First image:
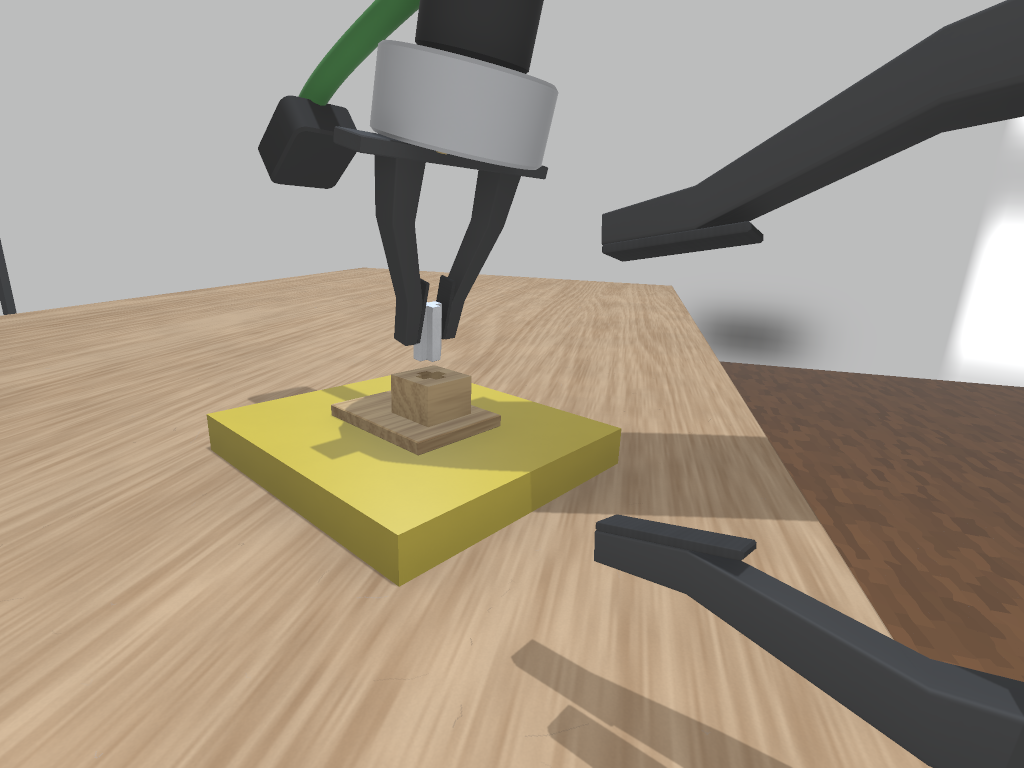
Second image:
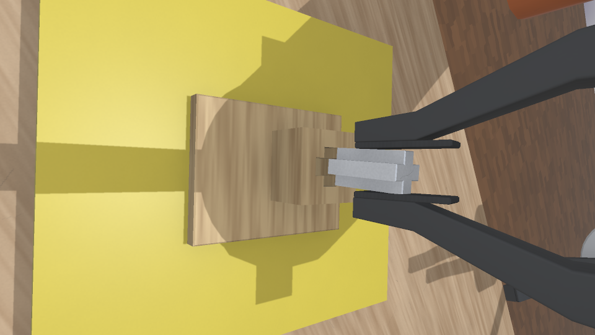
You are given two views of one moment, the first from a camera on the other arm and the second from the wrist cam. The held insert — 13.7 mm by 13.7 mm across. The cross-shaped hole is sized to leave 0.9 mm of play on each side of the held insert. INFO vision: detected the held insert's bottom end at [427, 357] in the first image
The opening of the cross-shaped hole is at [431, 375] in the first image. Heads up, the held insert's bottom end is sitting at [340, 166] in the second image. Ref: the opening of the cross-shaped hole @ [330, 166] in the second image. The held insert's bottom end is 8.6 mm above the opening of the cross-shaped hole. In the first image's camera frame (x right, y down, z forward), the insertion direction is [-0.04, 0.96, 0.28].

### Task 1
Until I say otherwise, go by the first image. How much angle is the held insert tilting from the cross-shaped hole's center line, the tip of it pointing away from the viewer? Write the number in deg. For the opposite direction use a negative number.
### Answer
5.9

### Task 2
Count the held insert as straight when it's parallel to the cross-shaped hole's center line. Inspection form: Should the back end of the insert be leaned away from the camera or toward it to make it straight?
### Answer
The back end should be leaned 5.9° away from the camera.

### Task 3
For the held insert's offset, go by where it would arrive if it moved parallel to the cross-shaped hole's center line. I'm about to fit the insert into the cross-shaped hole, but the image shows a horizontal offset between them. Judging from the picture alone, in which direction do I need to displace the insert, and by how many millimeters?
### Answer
Right, 1.9 mm.

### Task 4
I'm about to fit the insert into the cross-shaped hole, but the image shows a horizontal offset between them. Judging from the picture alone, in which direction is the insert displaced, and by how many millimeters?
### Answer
Left, 1.9 mm.

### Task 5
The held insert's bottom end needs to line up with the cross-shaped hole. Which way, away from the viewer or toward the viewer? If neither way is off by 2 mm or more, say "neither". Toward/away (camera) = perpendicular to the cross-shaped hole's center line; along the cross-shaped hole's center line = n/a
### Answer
toward

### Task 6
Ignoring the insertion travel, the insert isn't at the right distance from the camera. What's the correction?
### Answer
Bring it closer to the camera.

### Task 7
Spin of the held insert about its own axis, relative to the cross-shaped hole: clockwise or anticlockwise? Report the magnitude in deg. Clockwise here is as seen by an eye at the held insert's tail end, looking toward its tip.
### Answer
0.0°
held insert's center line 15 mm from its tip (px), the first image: [427, 329]
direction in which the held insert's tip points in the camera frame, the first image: [-0.06, 0.92, 0.38]
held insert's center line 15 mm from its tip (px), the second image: [373, 169]
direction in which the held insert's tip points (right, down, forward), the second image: [-0.67, -0.07, 0.74]
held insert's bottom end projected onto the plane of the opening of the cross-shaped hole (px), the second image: [324, 166]
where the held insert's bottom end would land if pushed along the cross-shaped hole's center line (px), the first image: [427, 373]

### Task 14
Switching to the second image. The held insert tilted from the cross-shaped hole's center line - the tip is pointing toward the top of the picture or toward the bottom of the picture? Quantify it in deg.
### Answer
3.4° up

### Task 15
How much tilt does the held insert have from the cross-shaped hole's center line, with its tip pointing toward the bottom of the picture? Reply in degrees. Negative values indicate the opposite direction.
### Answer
-3.4
